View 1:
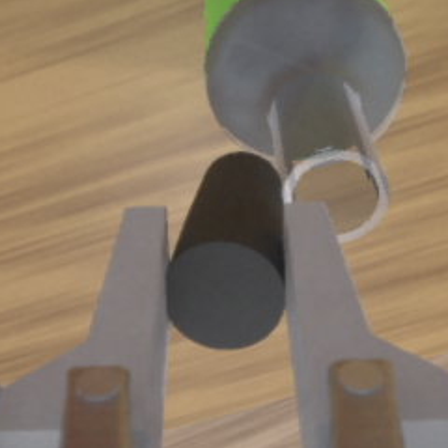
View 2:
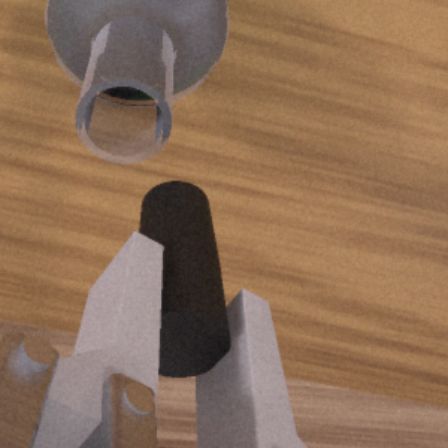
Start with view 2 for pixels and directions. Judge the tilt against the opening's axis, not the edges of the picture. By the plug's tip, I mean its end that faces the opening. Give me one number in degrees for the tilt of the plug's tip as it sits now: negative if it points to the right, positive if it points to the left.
+3°

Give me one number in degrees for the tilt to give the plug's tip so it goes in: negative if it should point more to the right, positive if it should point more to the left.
-3°

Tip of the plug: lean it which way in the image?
Right

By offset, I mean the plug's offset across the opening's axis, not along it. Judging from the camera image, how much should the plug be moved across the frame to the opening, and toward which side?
12.1 mm toward the left

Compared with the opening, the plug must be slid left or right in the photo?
Left

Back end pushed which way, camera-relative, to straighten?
Toward the camera.

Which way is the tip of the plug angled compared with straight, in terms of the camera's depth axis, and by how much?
Toward the camera, 8°

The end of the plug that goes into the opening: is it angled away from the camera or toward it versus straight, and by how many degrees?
Toward the camera, 8°

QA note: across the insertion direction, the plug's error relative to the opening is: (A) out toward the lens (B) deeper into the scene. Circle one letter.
B

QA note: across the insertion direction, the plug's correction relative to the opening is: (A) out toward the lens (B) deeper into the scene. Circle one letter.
A
